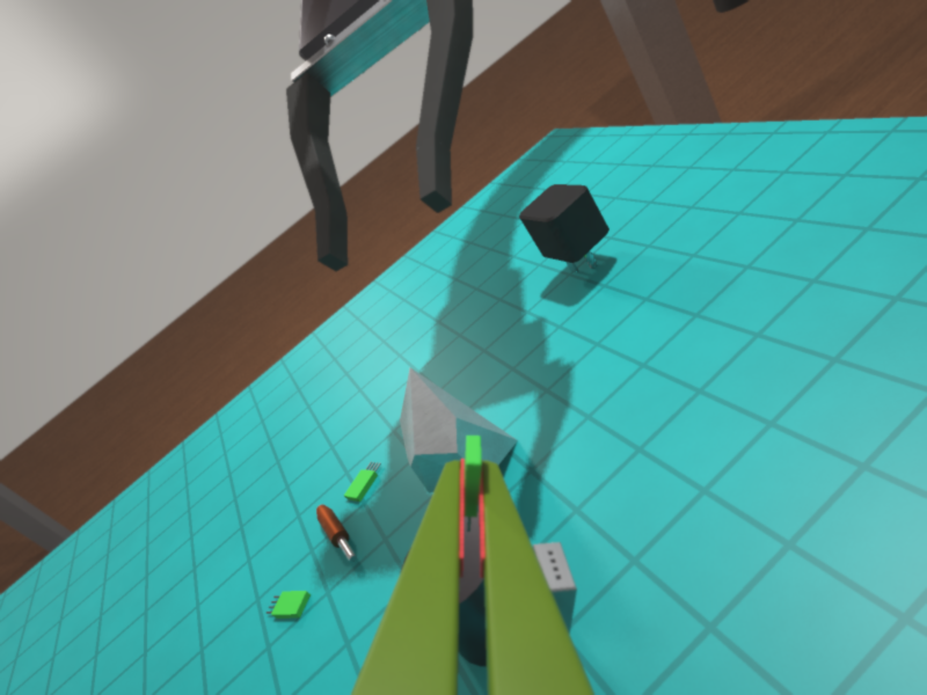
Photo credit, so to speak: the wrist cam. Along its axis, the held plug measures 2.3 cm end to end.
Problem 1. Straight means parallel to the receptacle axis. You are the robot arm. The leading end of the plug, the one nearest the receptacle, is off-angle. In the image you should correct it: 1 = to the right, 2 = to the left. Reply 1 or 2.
1

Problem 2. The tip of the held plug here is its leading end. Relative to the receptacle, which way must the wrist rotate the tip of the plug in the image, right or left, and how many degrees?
Right, 1.5 degrees

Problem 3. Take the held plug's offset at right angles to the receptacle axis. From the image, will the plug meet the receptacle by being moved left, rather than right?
No

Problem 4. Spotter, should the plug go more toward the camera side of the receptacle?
Yes

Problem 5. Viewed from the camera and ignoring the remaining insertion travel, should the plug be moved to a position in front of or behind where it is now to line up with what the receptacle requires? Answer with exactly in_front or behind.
in_front

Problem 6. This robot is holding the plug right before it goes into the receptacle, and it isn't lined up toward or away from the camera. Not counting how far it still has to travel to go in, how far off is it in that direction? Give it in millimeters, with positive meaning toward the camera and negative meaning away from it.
-8.8 mm

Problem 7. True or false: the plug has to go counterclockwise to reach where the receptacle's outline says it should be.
True.

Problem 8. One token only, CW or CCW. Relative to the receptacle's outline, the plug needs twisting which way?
CCW
